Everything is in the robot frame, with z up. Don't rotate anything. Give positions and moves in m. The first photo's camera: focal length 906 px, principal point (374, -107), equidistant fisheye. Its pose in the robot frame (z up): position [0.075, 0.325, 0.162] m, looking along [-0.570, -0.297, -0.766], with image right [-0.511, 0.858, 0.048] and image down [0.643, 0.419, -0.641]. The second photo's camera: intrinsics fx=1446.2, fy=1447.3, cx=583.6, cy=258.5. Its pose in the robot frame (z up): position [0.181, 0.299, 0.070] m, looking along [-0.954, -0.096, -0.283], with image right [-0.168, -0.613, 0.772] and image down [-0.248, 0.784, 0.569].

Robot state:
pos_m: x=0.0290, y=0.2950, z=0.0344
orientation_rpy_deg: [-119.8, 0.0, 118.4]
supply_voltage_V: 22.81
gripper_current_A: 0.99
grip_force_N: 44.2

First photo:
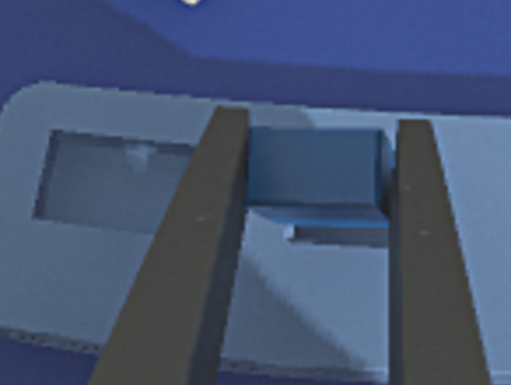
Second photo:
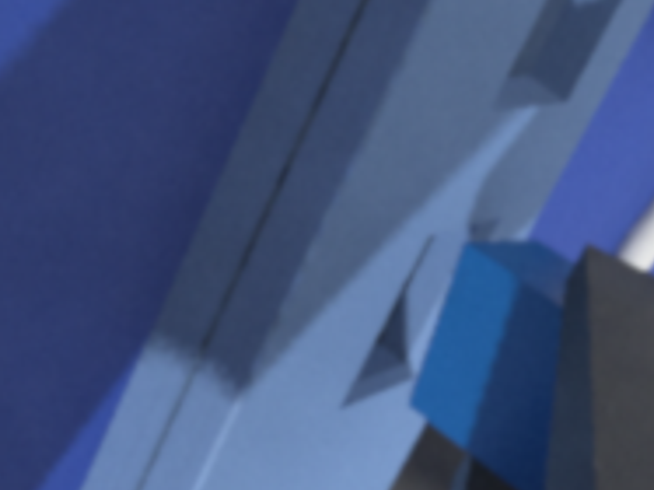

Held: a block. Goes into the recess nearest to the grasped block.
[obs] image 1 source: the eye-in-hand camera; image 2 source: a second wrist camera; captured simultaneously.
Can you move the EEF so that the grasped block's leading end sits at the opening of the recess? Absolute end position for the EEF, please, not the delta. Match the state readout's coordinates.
x=0.0276, y=0.2977, z=0.0291

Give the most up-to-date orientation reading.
[-119.8, 0.0, 118.4]

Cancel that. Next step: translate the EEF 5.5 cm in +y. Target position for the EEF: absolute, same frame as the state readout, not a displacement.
x=0.0290, y=0.3500, z=0.0344
